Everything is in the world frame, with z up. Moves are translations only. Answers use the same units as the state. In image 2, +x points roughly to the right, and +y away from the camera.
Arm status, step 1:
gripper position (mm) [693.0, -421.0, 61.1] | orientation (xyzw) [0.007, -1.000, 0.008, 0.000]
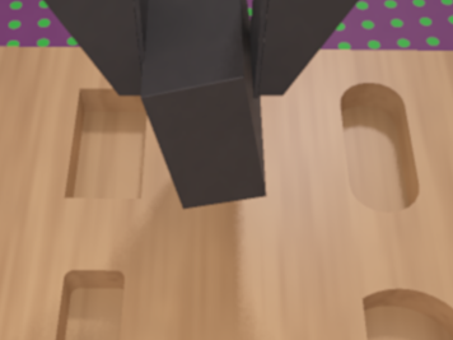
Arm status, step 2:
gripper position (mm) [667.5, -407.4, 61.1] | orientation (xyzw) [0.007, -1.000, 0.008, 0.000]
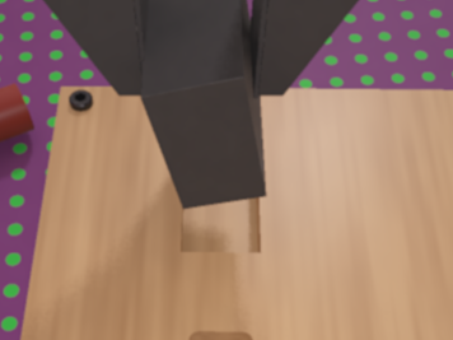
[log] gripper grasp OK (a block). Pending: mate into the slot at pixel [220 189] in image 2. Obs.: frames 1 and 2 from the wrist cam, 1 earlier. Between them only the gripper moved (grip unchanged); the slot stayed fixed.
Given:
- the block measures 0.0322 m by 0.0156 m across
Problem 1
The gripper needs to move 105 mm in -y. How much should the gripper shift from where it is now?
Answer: [0.0, -105.0, 0.0]

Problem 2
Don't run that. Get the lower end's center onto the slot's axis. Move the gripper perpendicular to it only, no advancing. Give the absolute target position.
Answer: [667.5, -407.6, 61.1]
